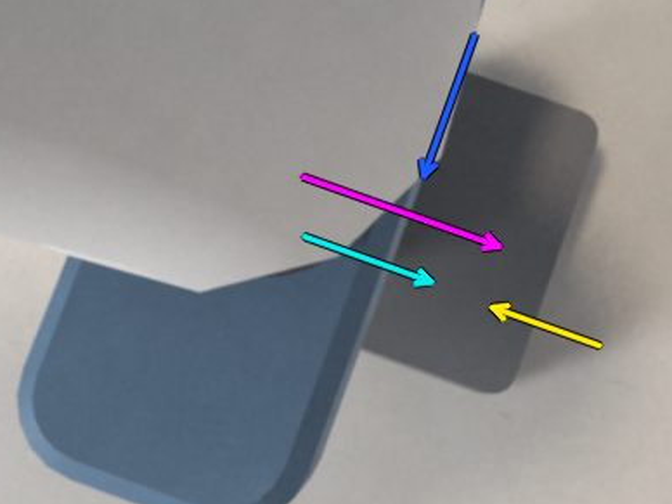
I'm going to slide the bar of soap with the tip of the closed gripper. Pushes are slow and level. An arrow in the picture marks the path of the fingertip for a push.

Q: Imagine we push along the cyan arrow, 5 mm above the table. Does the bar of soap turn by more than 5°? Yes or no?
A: Yes
